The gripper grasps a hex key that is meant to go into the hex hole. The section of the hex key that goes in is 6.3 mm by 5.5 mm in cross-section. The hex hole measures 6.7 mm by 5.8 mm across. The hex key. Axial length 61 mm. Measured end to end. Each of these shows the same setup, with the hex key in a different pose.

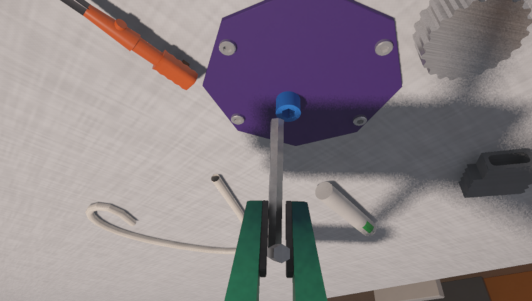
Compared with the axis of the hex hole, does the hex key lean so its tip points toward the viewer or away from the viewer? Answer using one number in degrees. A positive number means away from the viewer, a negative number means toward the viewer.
-19
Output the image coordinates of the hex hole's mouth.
[288, 113]
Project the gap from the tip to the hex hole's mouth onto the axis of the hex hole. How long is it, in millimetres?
3 mm

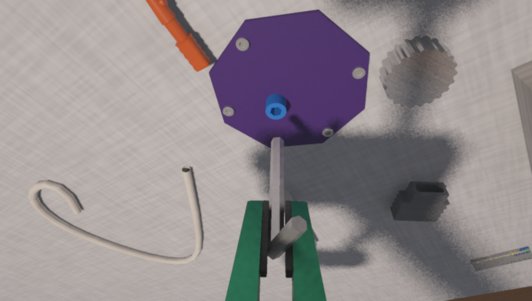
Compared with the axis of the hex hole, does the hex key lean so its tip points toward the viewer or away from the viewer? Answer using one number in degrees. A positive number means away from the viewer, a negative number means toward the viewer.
-2
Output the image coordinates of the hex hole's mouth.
[275, 111]
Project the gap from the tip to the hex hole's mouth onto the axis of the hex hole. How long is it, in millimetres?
22 mm

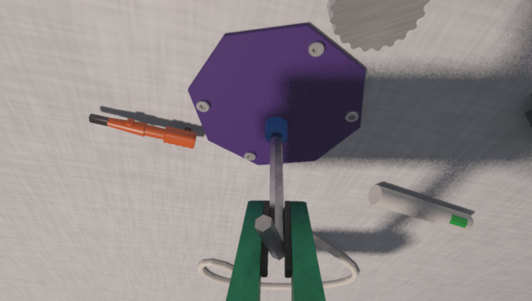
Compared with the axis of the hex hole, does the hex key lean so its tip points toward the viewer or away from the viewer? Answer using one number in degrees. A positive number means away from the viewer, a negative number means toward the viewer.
-1
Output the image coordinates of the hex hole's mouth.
[276, 136]
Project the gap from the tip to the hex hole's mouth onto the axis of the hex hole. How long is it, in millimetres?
2 mm

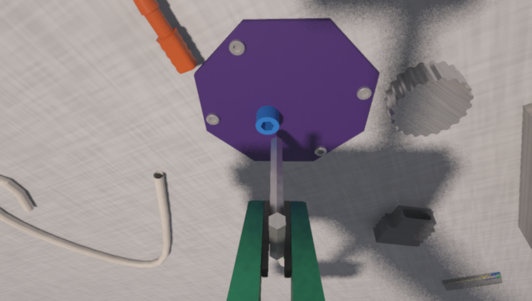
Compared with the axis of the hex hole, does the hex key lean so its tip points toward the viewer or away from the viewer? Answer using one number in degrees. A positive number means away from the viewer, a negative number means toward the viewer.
0
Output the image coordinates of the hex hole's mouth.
[267, 126]
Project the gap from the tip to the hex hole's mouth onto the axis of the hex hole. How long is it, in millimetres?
0 mm

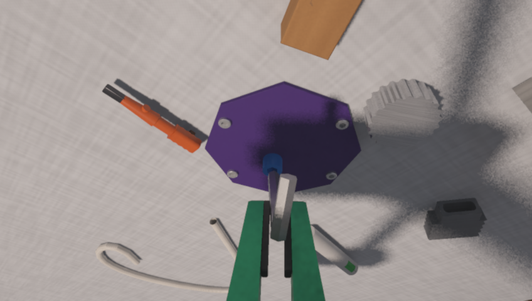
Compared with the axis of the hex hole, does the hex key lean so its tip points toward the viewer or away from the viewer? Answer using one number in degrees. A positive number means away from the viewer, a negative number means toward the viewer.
32
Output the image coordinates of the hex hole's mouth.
[272, 170]
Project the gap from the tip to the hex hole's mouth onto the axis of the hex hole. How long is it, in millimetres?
10 mm

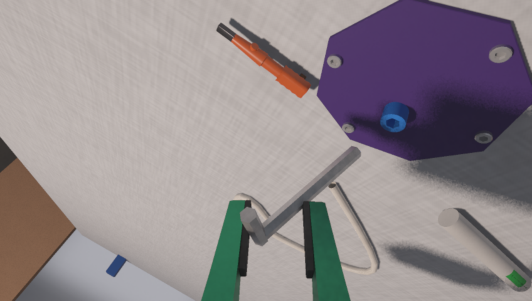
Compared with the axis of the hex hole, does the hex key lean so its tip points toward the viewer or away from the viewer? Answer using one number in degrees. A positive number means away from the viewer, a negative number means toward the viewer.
-7
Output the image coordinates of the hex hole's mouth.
[392, 123]
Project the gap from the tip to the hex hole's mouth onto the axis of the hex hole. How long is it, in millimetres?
19 mm

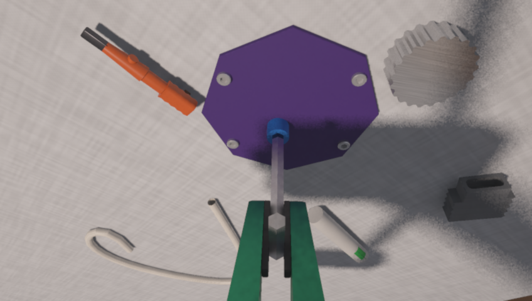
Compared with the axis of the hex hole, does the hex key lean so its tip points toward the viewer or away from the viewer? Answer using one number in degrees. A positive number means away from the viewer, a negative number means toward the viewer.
0
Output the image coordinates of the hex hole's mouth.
[277, 137]
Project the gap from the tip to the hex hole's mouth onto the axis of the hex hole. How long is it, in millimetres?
2 mm
